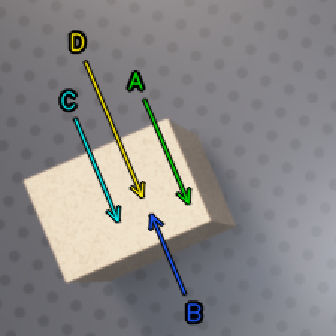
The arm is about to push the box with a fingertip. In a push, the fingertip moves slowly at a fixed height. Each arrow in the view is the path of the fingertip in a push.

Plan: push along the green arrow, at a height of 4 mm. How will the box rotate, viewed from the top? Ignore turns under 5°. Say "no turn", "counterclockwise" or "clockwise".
clockwise
